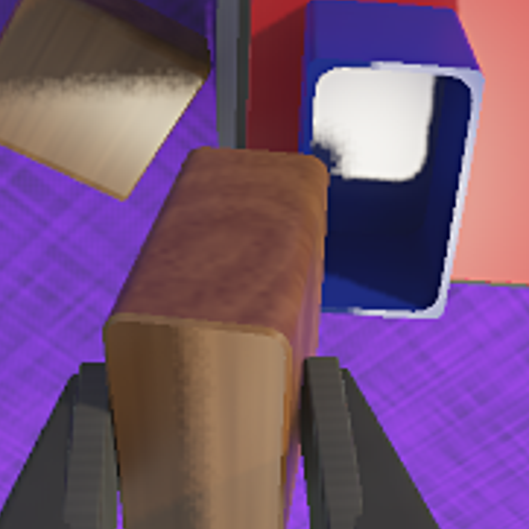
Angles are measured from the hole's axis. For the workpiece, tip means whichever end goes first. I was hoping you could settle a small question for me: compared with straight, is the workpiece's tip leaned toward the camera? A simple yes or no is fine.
No
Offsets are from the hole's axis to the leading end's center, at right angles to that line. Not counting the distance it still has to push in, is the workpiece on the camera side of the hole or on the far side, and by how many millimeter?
On the far side, 12 mm.
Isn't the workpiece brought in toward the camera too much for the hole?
No
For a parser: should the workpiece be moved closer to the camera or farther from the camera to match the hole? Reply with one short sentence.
It should be moved closer to the camera.
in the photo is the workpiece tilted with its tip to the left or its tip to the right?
right
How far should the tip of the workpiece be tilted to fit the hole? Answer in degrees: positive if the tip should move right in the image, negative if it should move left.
-6°
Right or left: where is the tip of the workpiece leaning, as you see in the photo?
right
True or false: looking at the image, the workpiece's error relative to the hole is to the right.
False
